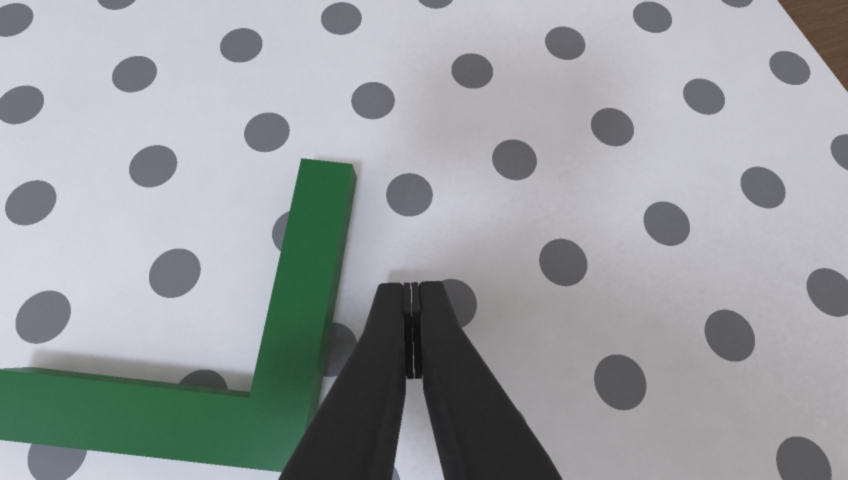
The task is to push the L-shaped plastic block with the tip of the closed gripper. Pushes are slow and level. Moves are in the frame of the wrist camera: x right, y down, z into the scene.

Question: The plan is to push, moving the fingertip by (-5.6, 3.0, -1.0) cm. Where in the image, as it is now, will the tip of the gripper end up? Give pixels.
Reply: (231, 413)

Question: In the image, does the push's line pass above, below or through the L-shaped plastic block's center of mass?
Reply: Below it

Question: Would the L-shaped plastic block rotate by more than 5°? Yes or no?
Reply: Yes

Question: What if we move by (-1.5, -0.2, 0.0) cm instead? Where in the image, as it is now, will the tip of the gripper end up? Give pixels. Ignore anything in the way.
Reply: (368, 305)

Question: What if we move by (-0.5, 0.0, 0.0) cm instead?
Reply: (395, 312)

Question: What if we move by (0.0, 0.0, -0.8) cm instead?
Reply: (411, 317)

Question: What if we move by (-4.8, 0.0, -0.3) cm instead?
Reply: (266, 314)

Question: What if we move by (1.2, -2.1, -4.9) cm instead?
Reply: (464, 258)
